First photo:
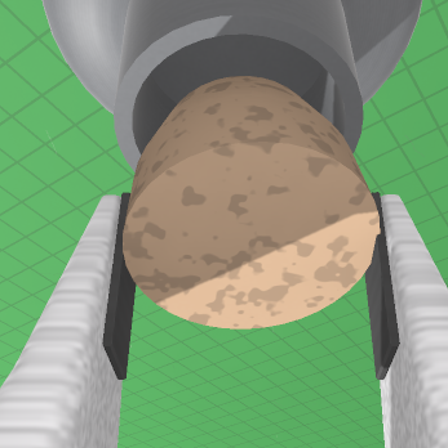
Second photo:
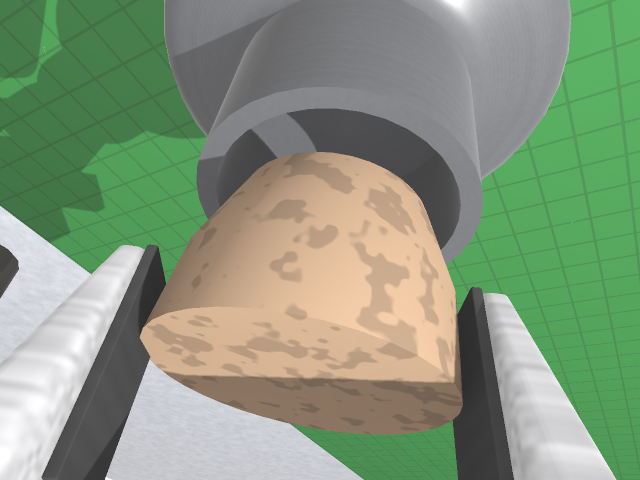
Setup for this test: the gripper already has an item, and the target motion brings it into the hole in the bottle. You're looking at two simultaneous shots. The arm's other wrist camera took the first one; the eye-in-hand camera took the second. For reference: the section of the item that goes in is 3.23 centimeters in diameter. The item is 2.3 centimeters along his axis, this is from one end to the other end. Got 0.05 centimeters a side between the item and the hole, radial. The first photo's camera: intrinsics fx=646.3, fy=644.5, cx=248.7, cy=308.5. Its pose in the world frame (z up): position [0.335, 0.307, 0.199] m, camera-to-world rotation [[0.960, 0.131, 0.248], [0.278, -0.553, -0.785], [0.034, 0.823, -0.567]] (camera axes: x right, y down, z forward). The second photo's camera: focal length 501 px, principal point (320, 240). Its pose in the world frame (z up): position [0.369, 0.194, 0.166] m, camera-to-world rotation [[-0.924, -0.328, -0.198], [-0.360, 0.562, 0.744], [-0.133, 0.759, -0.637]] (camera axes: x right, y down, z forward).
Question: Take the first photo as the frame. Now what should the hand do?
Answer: Tilt the item's back end 2.8° left and 5.5° farther from the camera, pivoting on its leading end. Shift the item 1.1 mm closer to the camera. Then slide it straight in.
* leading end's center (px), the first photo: (240, 147)
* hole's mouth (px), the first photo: (239, 131)
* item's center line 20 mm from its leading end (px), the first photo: (250, 235)
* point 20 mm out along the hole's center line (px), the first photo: (242, 226)
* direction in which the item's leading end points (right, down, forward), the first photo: [-0.08, -0.76, 0.64]
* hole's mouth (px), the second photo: (335, 210)
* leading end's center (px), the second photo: (333, 218)
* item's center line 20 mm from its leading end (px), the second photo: (302, 361)
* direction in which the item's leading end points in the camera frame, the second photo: [0.19, -0.81, 0.56]
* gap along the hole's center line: 2.6 mm
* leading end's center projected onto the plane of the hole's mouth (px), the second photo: (335, 204)
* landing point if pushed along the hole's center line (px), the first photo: (239, 136)

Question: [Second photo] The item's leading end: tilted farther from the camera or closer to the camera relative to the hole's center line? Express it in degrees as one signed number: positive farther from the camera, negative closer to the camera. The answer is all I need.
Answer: -5.6

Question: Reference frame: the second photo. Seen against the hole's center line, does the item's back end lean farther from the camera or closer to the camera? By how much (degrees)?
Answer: farther, 5.6°

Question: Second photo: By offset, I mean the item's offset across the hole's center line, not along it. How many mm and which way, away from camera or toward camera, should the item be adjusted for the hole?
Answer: 1.1 mm away from the camera.

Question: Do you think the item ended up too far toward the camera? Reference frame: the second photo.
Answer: Yes
